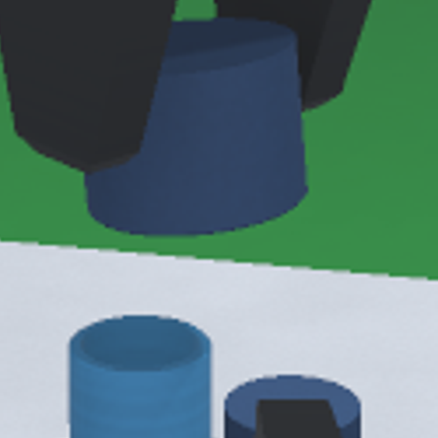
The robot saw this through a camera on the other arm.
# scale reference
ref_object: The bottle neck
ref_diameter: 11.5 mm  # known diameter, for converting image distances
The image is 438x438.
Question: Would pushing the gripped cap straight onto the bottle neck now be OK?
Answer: Not yet. Tilt the gripped cap's rear end 5 degrees to the right and 2 degrees toward the viewer, pivoting on its lower end. Shift the gripped cap 5 mm to the left and 1 mm away from the viewer. Then slide it straight on.

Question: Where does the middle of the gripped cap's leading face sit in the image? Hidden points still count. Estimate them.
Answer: (197, 200)

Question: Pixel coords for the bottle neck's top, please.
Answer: (139, 342)

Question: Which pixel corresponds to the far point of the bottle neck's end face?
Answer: (140, 314)

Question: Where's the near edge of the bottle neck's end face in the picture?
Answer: (138, 373)

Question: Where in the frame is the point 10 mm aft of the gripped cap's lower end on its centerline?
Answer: (185, 76)

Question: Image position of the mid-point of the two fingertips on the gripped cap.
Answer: (183, 129)

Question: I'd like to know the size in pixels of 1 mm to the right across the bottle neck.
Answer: 12.5

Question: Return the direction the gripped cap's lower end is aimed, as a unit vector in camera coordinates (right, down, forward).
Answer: [0.09, 0.95, 0.31]

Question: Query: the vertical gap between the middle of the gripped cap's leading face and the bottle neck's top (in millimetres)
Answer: 13

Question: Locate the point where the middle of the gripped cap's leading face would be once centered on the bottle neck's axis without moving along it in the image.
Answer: (138, 195)

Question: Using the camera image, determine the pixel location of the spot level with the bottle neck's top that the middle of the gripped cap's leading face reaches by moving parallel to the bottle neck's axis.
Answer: (197, 348)
